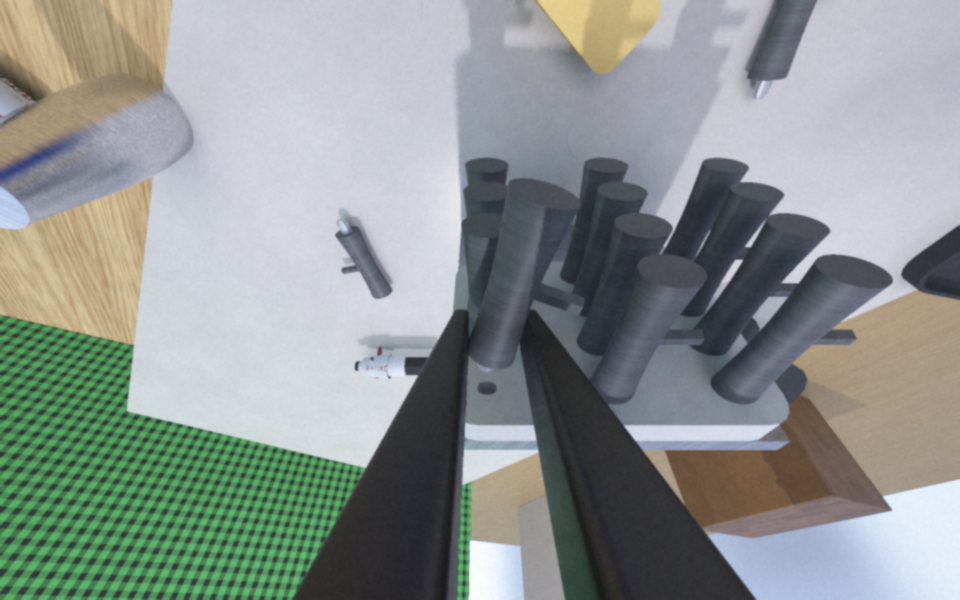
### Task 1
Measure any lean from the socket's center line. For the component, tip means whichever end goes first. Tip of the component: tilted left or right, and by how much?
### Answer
Left by 11°

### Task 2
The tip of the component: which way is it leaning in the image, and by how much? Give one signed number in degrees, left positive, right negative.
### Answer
11°

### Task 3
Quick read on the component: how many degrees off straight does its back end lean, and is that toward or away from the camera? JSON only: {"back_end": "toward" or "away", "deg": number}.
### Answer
{"back_end": "away", "deg": 3}

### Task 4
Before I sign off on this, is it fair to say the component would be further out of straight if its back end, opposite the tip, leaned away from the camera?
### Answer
Yes

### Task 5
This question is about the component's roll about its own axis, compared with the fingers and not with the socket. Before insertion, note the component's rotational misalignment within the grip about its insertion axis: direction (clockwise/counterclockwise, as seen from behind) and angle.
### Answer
Clockwise, 17°

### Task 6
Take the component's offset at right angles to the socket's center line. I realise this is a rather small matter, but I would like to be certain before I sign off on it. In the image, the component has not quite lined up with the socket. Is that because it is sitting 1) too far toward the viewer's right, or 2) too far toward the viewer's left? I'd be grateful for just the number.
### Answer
2

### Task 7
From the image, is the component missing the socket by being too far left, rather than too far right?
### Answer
Yes

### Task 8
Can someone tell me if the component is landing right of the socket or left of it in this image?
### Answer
It's landing left of it.

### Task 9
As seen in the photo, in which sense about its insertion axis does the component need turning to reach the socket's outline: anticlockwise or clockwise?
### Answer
anticlockwise

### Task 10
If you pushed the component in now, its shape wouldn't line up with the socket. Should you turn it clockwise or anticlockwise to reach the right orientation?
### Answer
Turn it anticlockwise.

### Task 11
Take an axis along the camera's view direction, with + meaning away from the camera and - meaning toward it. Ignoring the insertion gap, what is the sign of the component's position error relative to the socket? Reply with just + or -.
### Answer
+

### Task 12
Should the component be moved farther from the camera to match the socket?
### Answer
No
